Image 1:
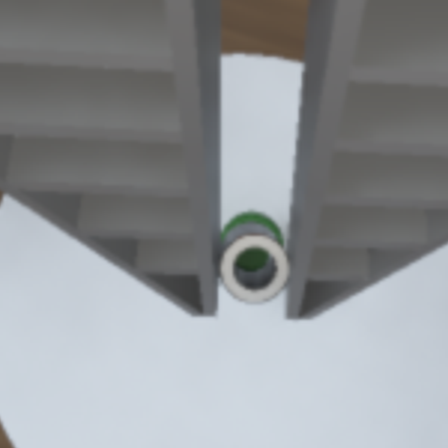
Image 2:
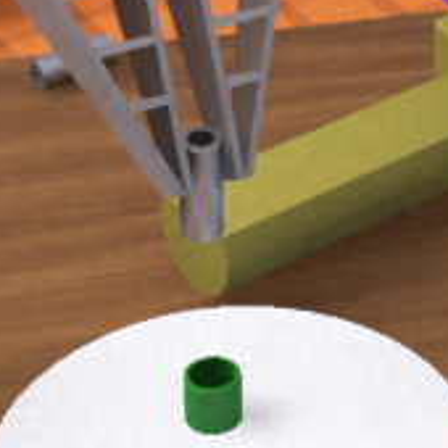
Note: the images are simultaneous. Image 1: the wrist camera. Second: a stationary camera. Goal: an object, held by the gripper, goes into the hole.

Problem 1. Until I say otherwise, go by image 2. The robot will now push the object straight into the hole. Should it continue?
No. Move the object 1 mm right and 3 mm toward the camera. Then push it straight in.
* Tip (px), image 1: (250, 253)
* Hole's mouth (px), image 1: (251, 248)
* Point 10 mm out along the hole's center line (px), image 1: (250, 253)
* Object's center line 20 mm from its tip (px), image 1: (254, 266)
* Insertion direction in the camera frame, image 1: [-0.06, -0.07, 1.00]
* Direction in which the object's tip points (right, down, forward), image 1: [-0.10, -0.06, 0.99]
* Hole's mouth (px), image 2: (212, 373)
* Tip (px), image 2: (201, 229)
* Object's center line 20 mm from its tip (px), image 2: (201, 148)
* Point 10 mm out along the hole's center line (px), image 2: (210, 336)
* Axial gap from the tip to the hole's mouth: 36 mm
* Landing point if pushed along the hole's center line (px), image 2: (207, 366)
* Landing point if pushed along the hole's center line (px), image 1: (251, 233)
